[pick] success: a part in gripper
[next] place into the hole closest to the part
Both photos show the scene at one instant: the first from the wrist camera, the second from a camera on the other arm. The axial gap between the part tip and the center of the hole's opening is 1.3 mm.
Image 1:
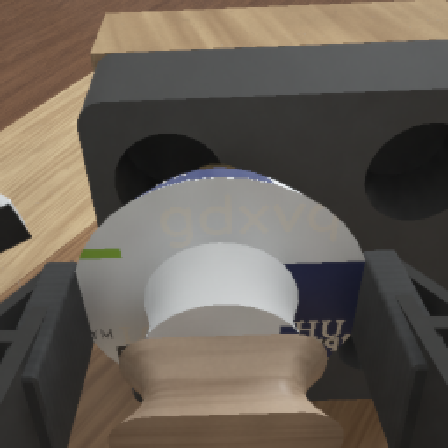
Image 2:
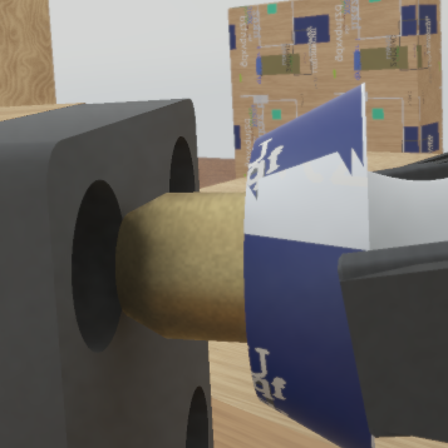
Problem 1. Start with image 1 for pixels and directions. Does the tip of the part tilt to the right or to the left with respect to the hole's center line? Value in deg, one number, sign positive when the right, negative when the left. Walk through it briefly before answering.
Tip at [217, 195]
50 mm back along its center line: [222, 359]
If it were straight, that would be at [222, 359]
The difference has a component of 0.0 px to the left
At about 5.87 px/mm, that's 0.0 / 5.87 = 0.0 mm
Its tail end leans asin(0.0 / 50) = 0° that way
=> 0
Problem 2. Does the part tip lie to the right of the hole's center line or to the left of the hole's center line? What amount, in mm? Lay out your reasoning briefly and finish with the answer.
Tip at [217, 195], hole at [170, 184]
Gap along the axis ≈ 1.3 mm
Pushed straight in, it lands at [217, 192]
Its miss has a component of 47.0 px to the right
Scale that way ≈ 4.27 px/mm
Offset = 47.0 / 4.27 = 11.0 mm
=> right, 11.0 mm
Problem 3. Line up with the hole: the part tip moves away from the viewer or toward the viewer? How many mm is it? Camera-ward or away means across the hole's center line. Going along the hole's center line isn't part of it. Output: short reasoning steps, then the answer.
Image 1: tip at [217, 195], hole at [170, 184]
Image 2: tip at [130, 263], hole at [101, 264]
Let g be the gap along the axis, d the offset away from image 1's camera, and s the offset to the right in image 1
s ≈ 11.0 mm
In image 1 it looks 1.6 mm out along the axis: 0.54 g + 0.84 d - 0.06 s = 1.6
In image 2 it looks 4.8 mm out along the axis: 0.95 g + 0.06 d + 0.31 s = 4.8
Solving: g = 1.3 mm, d = 1.8 mm
=> toward, 1.8 mm
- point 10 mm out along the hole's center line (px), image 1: [168, 208]
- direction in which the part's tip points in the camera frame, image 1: [-0.01, -0.68, 0.73]
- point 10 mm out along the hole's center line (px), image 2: [166, 266]
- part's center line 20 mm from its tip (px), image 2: [255, 266]
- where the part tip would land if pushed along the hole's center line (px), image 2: [123, 263]
